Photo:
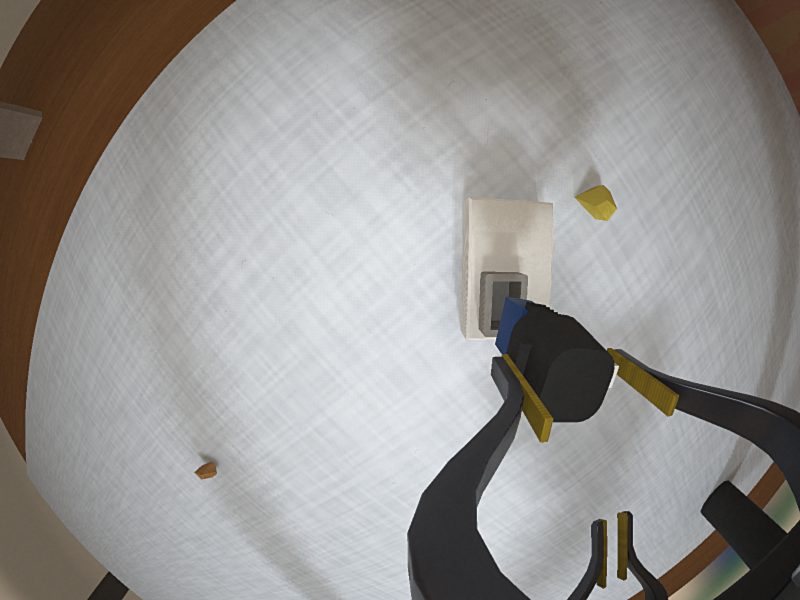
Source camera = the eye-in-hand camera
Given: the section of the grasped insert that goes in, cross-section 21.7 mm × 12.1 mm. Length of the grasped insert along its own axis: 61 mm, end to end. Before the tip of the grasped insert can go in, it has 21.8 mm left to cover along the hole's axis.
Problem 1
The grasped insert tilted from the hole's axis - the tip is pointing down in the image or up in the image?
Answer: up
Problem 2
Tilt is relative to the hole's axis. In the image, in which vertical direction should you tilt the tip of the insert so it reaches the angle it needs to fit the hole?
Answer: Down
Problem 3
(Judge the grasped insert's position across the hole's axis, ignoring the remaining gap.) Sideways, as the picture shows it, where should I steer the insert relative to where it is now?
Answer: Further right
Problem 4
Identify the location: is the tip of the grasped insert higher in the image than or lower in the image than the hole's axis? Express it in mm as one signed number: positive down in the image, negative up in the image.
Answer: 3
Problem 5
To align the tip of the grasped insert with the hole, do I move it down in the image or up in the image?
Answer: up
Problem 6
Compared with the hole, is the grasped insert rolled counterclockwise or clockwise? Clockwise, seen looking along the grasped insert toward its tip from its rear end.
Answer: clockwise
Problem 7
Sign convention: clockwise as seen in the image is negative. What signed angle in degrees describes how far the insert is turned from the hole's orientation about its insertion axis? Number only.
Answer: -9
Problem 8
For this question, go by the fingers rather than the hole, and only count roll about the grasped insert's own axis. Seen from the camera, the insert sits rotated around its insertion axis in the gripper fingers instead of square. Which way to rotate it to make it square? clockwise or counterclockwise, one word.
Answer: counterclockwise
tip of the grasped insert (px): (512, 322)
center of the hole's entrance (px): (506, 306)
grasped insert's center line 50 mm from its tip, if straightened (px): (563, 363)
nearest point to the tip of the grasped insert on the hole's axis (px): (520, 315)
